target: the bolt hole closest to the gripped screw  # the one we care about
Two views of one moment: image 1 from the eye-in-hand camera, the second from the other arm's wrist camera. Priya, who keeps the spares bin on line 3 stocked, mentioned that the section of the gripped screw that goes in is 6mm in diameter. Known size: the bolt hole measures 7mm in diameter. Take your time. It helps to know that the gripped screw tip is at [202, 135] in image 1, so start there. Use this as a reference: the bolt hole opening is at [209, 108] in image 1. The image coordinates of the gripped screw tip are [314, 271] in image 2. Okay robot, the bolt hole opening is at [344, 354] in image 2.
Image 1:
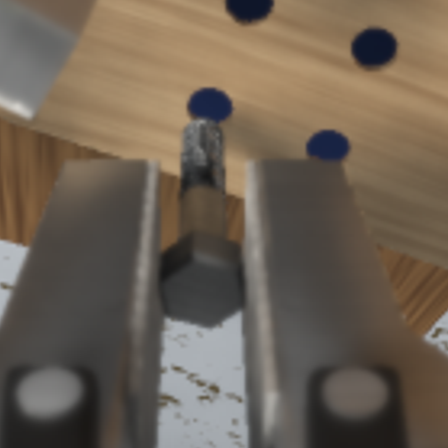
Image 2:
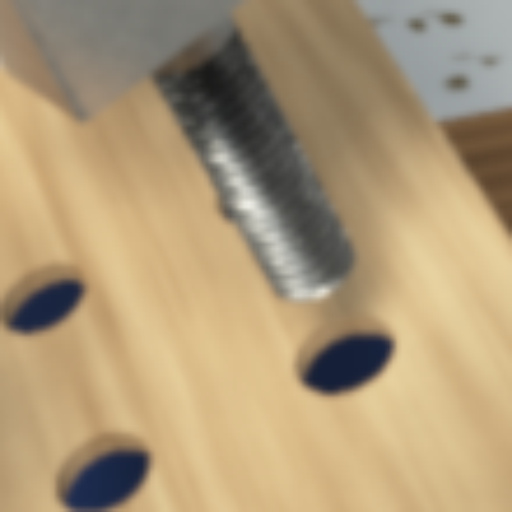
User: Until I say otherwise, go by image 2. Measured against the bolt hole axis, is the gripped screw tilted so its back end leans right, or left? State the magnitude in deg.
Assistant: 2° left

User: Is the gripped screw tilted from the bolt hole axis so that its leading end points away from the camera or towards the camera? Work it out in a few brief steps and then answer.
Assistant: Leading end at [314, 271]
10 mm back along its center line: [251, 155]
If it were straight, that would be at [260, 160]
The difference has a component of 9.4 px away from the camera
At about 10.23 px/mm, that's 9.4 / 10.23 = 0.9 mm
Its back end leans asin(0.9 / 10) = 5° that way, so its leading end points towards the camera
Answer: towards
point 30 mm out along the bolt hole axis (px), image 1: [187, 217]
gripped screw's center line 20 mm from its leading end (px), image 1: [202, 210]
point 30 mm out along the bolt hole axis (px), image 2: [177, 12]
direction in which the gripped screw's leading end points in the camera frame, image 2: [0.44, 0.70, 0.56]
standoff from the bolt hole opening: 7.8 mm
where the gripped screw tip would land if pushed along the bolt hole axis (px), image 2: [353, 351]
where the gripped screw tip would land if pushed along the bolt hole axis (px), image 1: [207, 111]
